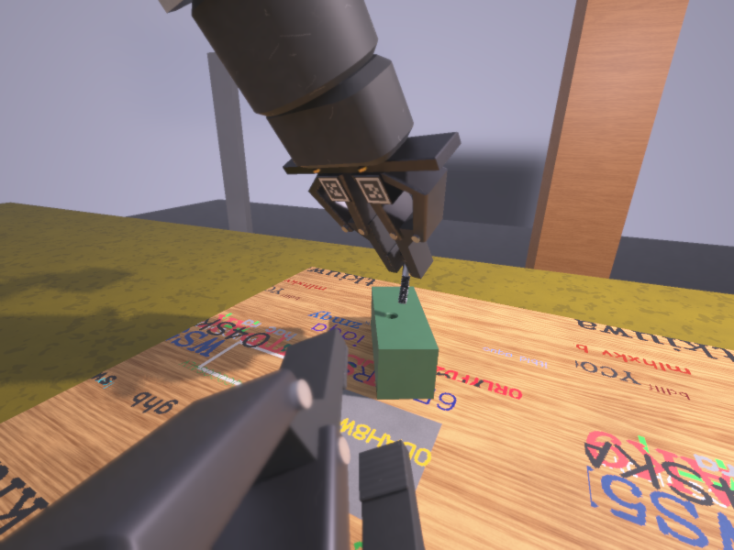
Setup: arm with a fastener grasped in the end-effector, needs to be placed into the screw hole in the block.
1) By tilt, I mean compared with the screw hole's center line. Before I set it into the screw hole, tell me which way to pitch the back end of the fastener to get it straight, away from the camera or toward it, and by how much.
Toward the camera by 14°
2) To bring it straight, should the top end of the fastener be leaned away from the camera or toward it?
Lean it 14 degrees toward the camera.
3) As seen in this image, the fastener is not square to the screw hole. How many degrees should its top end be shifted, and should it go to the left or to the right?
5 degrees, to the left
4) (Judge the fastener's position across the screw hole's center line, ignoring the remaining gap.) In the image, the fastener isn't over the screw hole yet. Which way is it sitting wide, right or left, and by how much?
Right, 6.6 mm
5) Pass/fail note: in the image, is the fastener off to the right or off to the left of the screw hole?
Off to the right
